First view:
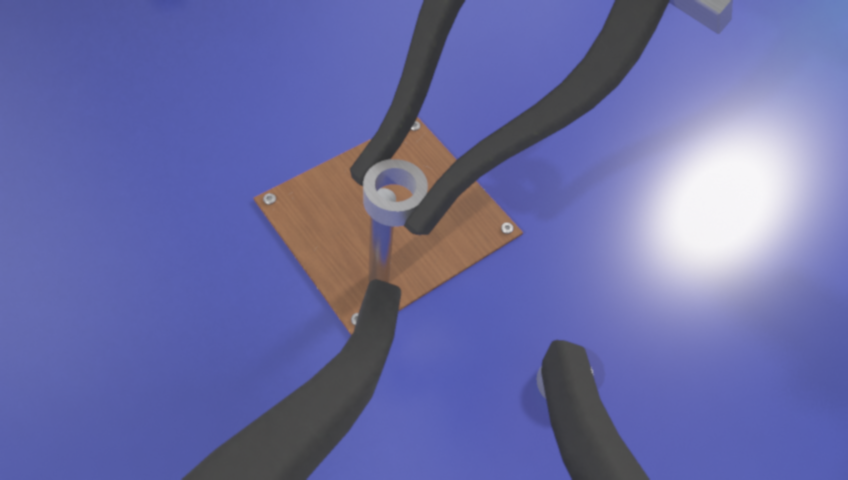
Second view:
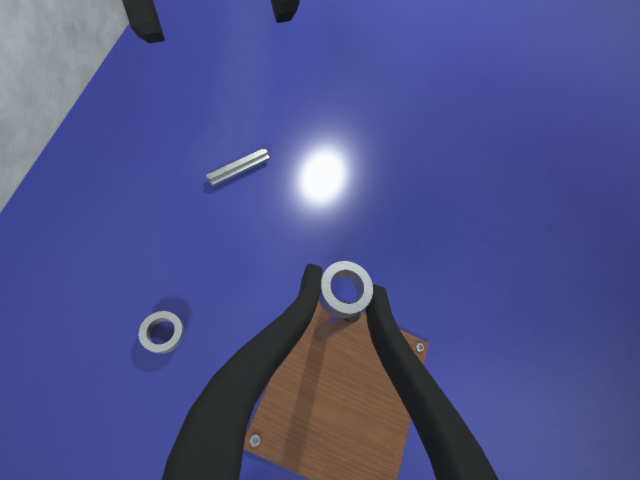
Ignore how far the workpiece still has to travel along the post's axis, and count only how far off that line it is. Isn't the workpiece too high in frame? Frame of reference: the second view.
Yes
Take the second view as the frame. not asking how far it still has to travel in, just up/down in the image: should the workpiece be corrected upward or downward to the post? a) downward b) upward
a
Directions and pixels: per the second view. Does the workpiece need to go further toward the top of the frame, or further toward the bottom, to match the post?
Further toward the bottom
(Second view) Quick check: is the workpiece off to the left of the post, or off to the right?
It's off to the left.
